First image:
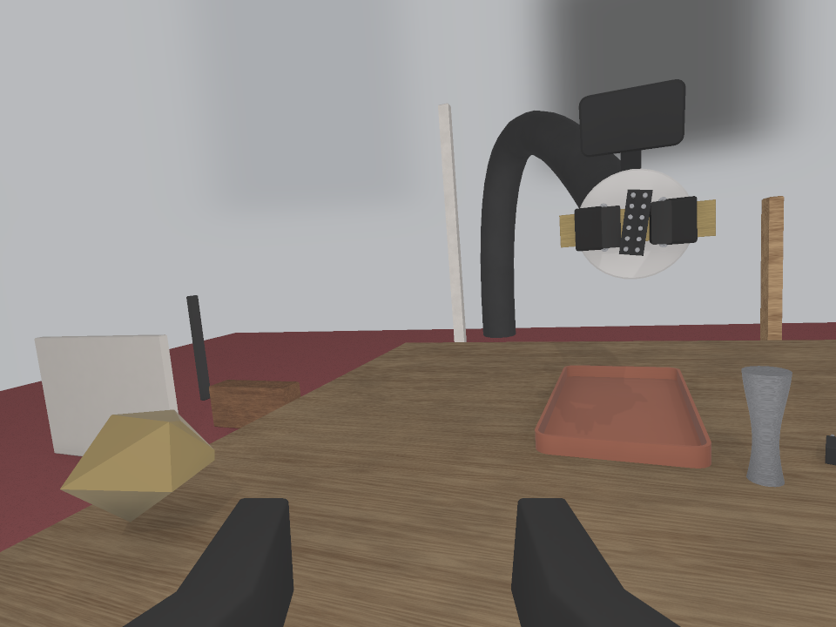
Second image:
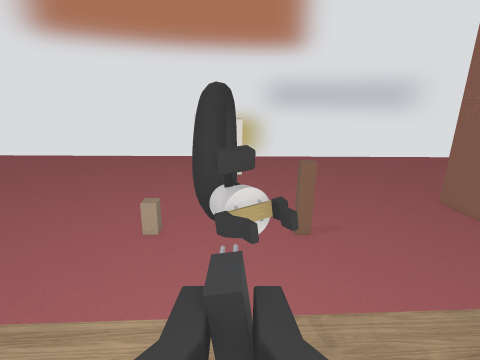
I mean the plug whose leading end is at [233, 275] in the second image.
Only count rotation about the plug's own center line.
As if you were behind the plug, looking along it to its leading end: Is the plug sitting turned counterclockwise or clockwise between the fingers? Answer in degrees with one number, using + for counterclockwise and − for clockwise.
9
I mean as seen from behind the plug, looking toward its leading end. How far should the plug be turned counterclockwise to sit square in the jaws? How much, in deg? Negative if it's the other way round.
-9
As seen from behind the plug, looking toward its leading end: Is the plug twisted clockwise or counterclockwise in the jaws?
counterclockwise
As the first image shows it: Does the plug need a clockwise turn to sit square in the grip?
no
